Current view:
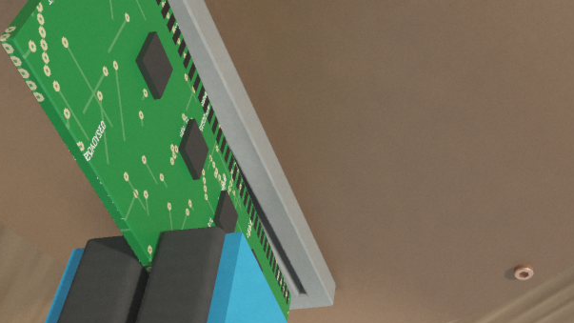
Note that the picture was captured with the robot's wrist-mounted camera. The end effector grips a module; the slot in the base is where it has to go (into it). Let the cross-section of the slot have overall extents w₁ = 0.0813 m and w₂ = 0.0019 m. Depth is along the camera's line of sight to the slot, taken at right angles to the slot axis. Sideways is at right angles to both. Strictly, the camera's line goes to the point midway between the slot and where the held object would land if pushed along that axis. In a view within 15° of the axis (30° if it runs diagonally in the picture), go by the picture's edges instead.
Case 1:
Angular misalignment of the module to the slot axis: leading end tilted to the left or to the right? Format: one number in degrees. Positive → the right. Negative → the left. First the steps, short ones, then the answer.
Leading end at (224, 144)
10 mm back along its center line: (212, 183)
If it were straight, that would be at (211, 185)
The difference has a component of 0.8 px to the right
At about 6.48 px/mm, that's 0.8 / 6.48 = 0.1 mm
Its rear end leans asin(0.1 / 10) = 1° that way, so its leading end points to the left
=> -1
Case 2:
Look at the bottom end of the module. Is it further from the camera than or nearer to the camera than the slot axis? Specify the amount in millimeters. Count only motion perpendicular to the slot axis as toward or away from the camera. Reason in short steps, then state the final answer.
Leading end at (224, 144), slot at (234, 168)
Gap along the axis ≈ 6.8 mm
Pushed straight in, it lands at (231, 119)
Its miss has a component of 46.1 px nearer to the camera
Scale that way ≈ 3.99 px/mm
Offset = 46.1 / 3.99 = 11.6 mm
=> 11.6 mm nearer
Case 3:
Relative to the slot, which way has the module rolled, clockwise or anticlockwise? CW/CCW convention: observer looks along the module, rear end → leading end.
Clockwise
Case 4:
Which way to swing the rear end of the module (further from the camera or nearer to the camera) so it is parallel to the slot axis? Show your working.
If it were straight, the module would be seen about 43° from end-on
It's seen about 40° from end-on
Its rear end leans 43 - 40 = 3° nearer to the camera, so its leading end points further from the camera
=> Further
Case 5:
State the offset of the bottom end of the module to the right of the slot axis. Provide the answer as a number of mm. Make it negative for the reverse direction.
-2.8
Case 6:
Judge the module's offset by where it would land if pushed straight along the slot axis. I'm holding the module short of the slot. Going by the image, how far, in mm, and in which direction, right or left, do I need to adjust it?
2.8 mm, right
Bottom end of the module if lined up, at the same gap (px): (226, 193)
